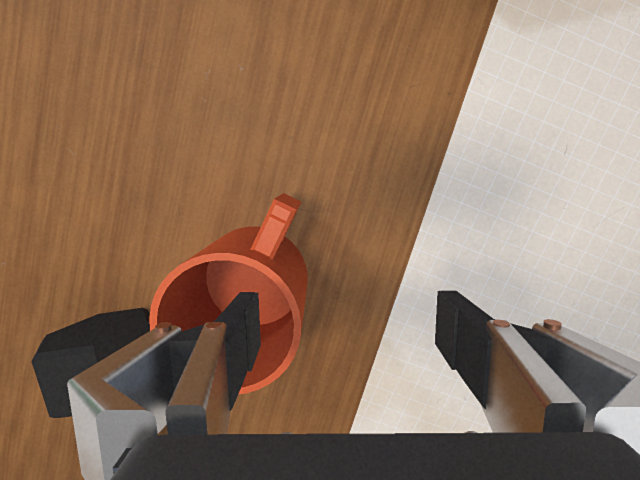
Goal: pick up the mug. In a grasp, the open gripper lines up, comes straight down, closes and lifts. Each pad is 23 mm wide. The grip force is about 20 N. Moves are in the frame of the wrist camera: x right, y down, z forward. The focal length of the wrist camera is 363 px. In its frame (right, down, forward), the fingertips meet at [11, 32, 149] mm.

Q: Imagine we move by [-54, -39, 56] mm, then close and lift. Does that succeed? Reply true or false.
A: true

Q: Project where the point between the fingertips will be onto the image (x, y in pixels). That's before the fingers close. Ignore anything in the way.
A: [244, 226]

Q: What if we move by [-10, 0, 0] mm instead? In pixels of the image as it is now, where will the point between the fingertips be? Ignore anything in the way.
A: [322, 318]

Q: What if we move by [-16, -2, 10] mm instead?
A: [310, 308]

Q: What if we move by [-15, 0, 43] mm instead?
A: [312, 300]

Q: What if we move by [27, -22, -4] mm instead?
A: [417, 264]

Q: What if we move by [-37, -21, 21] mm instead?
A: [264, 263]

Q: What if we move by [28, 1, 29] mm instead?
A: [400, 306]

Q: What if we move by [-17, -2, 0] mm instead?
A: [307, 313]

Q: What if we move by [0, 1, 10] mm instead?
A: [345, 316]
